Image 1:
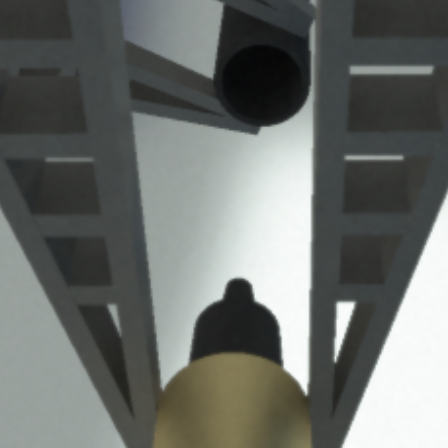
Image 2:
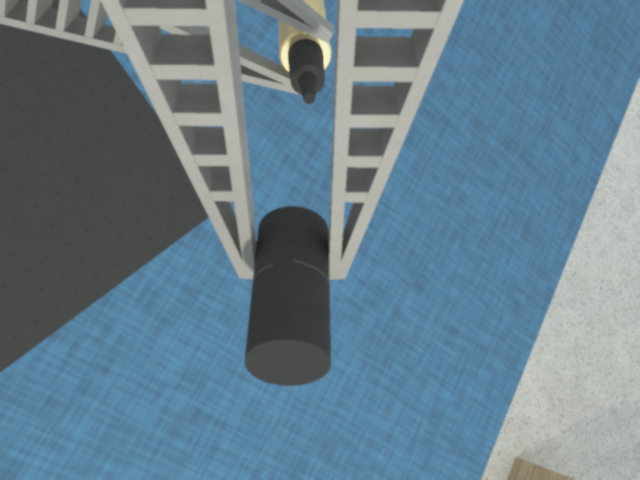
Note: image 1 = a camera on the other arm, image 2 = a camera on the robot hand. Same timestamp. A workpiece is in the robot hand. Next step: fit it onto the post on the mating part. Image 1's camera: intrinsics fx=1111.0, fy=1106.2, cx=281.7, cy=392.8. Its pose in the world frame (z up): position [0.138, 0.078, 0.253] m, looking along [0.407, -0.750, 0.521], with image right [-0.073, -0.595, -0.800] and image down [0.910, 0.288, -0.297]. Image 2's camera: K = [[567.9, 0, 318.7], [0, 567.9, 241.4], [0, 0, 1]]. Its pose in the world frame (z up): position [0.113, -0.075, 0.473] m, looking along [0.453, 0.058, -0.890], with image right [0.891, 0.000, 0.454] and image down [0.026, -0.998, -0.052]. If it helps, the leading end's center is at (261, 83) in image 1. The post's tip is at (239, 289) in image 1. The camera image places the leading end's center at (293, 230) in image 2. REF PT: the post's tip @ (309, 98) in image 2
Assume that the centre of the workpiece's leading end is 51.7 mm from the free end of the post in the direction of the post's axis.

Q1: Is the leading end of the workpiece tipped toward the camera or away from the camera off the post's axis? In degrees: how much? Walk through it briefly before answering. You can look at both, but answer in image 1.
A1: Leading end at (261, 83)
20 mm back along its center line: (265, 31)
If it were straight, that would be at (262, 37)
The difference has a component of 6.3 px toward the camera
At about 5.75 px/mm, that's 6.3 / 5.75 = 1.1 mm
Its rear end leans asin(1.1 / 20) = 3° that way, so its leading end points away from the camera
So: 3° away

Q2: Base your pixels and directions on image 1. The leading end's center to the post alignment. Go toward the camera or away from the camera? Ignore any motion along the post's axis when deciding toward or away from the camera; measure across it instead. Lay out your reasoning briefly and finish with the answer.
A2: Image 1: leading end at (261, 83), post at (239, 289)
Image 2: leading end at (293, 230), post at (309, 98)
Let g be the gap along the axis, d the offset away from image 1's camera, and s the offset to the right in image 1
s ≈ 2.4 mm
In image 1 it looks 32.5 mm out along the axis: 0.54 g - 0.84 d + 0.01 s = 32.5
In image 2 it looks 27.5 mm out along the axis: 0.54 g + 0.38 d + 0.75 s = 27.5
Solving: g = 51.5 mm, d = -5.6 mm
So: away

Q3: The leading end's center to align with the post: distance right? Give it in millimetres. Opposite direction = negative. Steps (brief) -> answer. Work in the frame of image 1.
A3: Leading end at (261, 83), post at (239, 289)
Gap along the axis ≈ 51.7 mm
Pushed straight on, it lands at (259, 251)
Its miss has a component of 19.8 px right
Scale that way ≈ 8.2 px/mm
Offset = 19.8 / 8.2 = 2.4 mm
So: -2.4
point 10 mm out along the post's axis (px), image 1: (240, 247)
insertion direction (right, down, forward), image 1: [0.01, 0.61, -0.79]
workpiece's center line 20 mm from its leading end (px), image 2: (290, 304)
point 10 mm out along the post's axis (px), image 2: (311, 119)
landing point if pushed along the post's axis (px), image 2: (288, 99)

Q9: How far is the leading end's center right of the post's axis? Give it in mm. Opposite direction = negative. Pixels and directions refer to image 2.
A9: -6.0

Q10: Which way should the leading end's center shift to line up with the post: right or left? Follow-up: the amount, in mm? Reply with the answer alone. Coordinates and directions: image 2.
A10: 6.0 mm right
